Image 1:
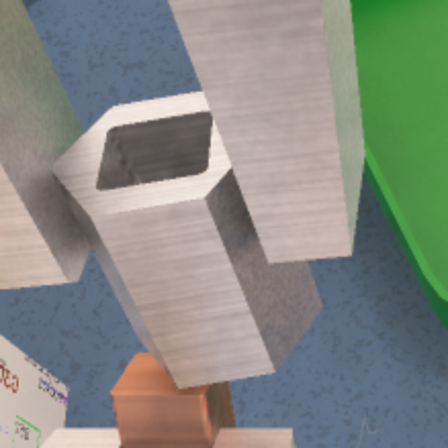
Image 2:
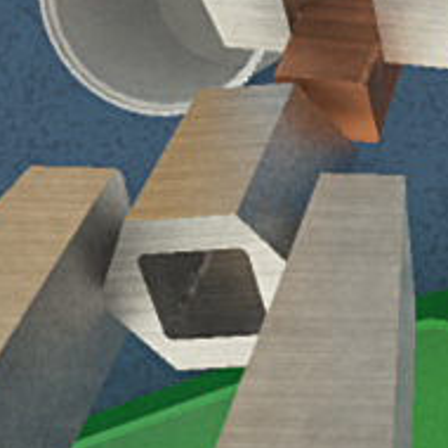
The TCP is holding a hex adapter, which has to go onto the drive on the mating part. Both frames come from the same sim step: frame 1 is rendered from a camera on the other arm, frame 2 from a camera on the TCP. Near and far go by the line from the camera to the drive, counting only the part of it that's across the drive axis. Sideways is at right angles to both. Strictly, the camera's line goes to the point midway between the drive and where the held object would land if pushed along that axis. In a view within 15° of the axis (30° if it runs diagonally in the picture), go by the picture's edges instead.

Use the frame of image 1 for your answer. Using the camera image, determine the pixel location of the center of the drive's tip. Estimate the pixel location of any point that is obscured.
[169, 372]
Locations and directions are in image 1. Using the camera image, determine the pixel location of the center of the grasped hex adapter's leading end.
[231, 324]
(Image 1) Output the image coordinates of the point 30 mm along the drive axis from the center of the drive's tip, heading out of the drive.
[117, 77]
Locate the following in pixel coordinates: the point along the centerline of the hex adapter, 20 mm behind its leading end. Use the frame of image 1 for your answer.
[164, 168]
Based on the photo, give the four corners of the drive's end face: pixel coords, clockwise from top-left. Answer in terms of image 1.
[137, 352], [226, 352], [204, 395], [108, 395]
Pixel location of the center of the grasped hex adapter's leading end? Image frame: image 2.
[267, 155]
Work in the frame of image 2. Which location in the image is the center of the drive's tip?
[327, 109]
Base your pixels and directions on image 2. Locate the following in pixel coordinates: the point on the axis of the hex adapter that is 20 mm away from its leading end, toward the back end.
[212, 279]
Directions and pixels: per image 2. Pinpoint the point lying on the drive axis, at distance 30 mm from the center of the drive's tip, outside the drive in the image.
[233, 374]
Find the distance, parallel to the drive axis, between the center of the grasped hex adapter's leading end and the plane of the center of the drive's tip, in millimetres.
3.7 mm
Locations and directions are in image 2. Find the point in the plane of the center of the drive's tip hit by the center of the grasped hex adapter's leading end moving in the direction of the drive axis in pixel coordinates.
[277, 127]
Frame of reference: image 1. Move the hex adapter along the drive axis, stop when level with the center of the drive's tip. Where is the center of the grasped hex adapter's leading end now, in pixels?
[236, 355]
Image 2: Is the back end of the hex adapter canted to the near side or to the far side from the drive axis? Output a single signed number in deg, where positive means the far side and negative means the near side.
-20
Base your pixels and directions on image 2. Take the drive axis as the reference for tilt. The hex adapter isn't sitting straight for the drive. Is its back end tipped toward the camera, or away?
Toward
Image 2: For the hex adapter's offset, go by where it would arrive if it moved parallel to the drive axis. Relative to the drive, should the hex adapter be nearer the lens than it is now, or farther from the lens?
Nearer
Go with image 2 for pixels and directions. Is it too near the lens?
No
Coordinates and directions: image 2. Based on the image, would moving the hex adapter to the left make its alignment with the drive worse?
Yes
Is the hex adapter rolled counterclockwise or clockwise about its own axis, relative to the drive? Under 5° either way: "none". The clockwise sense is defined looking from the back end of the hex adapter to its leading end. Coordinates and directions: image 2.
Counterclockwise
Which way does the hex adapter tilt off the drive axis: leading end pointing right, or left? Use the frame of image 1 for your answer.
Right
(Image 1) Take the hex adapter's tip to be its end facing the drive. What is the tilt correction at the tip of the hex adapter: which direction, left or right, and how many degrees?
Left, 12°
